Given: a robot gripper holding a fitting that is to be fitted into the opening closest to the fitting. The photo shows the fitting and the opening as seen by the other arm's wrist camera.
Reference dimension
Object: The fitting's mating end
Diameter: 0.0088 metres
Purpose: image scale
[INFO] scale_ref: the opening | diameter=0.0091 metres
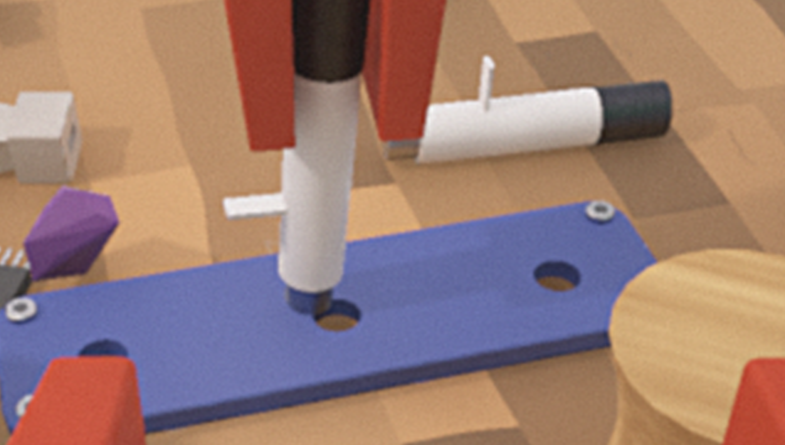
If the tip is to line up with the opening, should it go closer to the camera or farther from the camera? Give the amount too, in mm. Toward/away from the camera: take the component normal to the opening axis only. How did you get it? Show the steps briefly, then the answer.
Tip at (308, 300), opening at (336, 315)
Gap along the axis ≈ 0.5 mm
Pushed straight in, it lands at (308, 302)
Its miss has a component of 13.4 px farther from the camera
Scale that way ≈ 3.66 px/mm
Offset = 13.4 / 3.66 = 3.7 mm
Answer: closer, 3.7 mm

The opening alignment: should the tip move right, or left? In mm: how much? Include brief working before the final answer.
Tip at (308, 300), opening at (336, 315)
Gap along the axis ≈ 0.5 mm
Pushed straight in, it lands at (308, 302)
Its miss has a component of 27.9 px left
Scale that way ≈ 5.41 px/mm
Offset = 27.9 / 5.41 = 5.2 mm
Answer: right, 5.2 mm

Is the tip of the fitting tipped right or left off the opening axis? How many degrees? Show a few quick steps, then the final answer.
Tip at (308, 300)
50 mm back along its center line: (326, 40)
If it were straight, that would be at (301, 40)
The difference has a component of 25.5 px right
At about 6.7 px/mm, that's 25.5 / 6.7 = 3.8 mm
Its back end leans asin(3.8 / 50) = 4° that way, so its tip points left
Answer: left, 4 deg

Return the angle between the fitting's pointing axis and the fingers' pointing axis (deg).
4 deg

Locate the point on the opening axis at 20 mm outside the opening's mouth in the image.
(336, 225)
